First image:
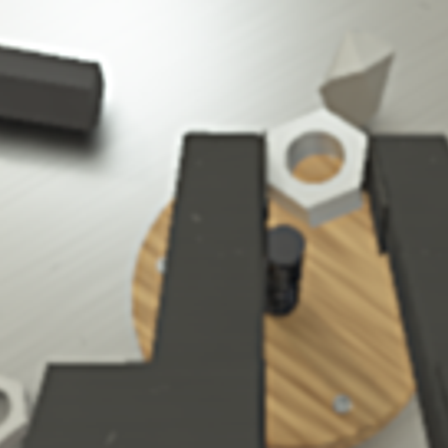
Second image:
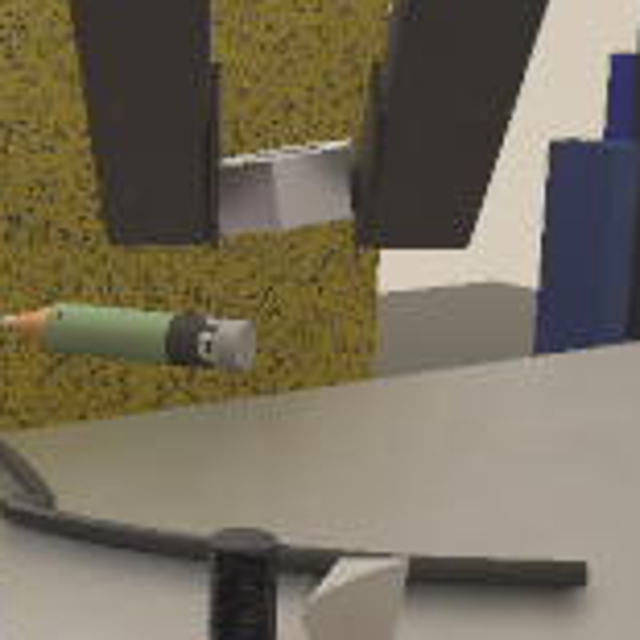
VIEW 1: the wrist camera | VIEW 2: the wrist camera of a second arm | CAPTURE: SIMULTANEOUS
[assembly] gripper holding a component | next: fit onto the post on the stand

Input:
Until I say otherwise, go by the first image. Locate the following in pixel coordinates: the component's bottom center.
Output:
(320, 180)
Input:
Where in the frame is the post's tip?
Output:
(283, 243)
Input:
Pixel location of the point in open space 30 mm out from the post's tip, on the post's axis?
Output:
(288, 180)
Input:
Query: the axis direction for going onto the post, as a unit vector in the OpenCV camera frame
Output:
[-0.08, 0.43, 0.90]
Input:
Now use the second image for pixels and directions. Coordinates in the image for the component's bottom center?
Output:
(292, 220)
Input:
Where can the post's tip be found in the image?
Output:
(244, 538)
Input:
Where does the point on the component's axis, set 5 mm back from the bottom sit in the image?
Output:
(286, 180)
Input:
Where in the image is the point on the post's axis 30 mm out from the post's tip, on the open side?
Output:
(249, 323)
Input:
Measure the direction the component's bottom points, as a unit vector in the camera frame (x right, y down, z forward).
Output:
[0.17, 0.96, 0.21]
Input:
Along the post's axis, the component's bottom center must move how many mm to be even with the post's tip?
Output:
44.4 mm
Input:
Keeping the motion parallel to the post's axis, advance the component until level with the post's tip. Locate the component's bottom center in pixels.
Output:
(281, 557)
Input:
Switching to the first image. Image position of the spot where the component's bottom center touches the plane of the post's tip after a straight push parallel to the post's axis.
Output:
(307, 275)
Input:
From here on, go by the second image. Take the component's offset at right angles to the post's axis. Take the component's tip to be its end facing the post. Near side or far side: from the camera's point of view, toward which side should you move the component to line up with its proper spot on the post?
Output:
Far side
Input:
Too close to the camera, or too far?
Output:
Too close.
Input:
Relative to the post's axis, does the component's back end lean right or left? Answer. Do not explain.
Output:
Left
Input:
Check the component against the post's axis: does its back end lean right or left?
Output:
Left
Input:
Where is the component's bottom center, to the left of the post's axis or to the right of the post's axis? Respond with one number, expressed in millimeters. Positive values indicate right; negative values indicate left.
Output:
5.1
